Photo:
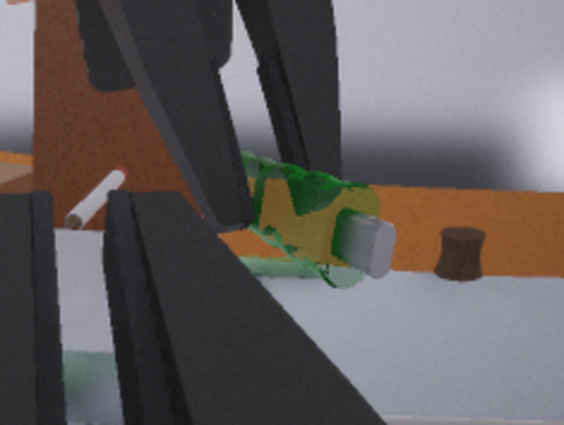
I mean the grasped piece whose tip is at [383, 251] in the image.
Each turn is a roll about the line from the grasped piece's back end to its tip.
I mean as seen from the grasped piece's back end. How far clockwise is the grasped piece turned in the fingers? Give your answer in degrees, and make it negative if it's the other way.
-19.4
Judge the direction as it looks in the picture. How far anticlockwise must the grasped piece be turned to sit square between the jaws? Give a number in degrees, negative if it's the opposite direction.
19.4
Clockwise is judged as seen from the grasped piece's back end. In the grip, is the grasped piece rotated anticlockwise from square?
Yes
